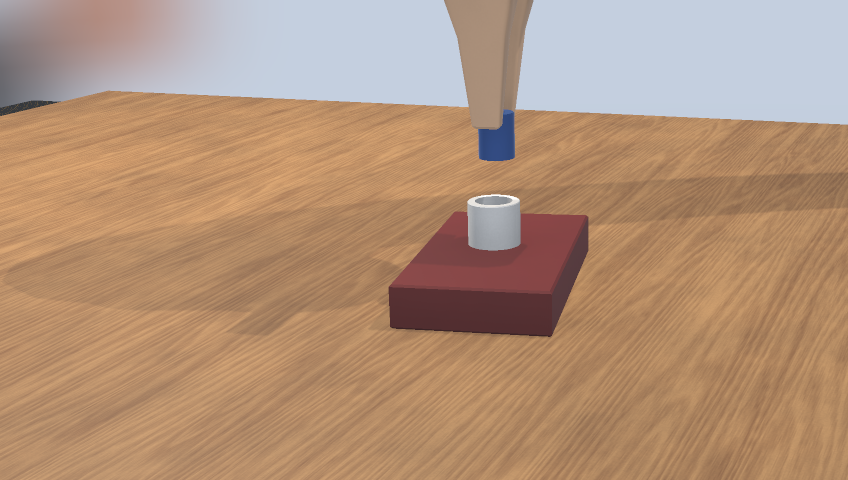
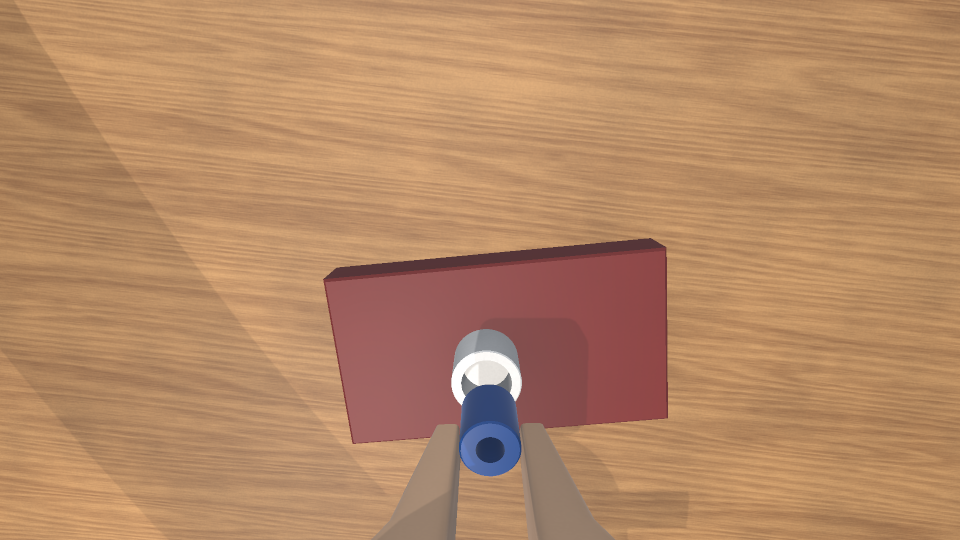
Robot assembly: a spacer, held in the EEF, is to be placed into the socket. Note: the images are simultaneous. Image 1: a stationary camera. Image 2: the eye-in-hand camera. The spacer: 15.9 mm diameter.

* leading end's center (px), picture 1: (496, 157)
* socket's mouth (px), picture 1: (493, 200)
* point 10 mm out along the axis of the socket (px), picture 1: (493, 178)
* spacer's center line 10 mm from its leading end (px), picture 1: (496, 134)
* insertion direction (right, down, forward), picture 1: [0.03, 0.96, 0.27]
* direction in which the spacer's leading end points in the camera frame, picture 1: [0.04, 0.96, 0.27]
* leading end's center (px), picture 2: (488, 409)
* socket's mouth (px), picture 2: (486, 383)
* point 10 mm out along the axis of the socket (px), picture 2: (486, 398)
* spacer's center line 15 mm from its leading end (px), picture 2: (489, 438)
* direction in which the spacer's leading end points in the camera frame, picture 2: [0.01, -0.24, 0.97]
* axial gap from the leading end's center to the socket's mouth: 19.9 mm
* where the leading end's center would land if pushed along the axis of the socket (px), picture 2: (488, 378)
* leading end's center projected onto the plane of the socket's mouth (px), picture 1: (497, 201)
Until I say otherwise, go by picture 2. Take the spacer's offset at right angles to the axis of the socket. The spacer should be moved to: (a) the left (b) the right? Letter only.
a
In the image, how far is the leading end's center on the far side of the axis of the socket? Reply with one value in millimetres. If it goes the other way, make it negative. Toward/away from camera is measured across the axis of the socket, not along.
-2.0
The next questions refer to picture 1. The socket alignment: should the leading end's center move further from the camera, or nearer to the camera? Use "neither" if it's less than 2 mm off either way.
neither
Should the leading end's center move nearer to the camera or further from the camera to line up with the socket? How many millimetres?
1.1 mm further
